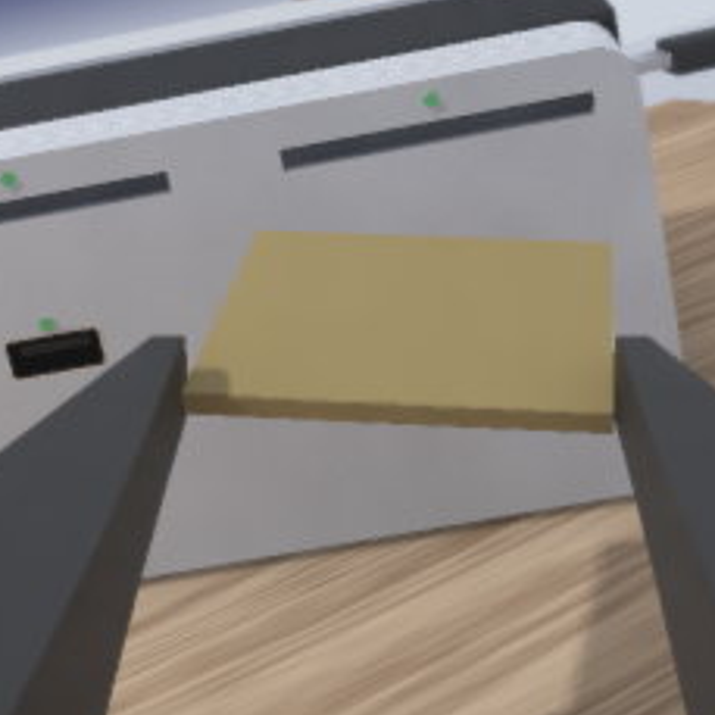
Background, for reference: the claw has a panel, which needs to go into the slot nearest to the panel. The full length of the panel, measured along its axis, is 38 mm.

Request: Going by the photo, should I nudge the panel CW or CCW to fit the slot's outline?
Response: Nudge it 11° CCW.
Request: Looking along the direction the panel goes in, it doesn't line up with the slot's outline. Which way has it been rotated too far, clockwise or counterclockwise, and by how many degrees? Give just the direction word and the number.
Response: clockwise 11
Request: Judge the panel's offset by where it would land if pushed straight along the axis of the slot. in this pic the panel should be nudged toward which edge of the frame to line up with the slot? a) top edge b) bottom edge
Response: a
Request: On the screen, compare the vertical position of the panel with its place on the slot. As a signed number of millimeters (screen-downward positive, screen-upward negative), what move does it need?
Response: -7.7 mm
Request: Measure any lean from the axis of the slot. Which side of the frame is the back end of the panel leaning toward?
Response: Left
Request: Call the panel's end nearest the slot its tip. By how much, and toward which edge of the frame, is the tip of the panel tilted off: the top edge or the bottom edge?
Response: 9° toward the top edge
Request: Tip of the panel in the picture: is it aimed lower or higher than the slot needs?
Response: higher
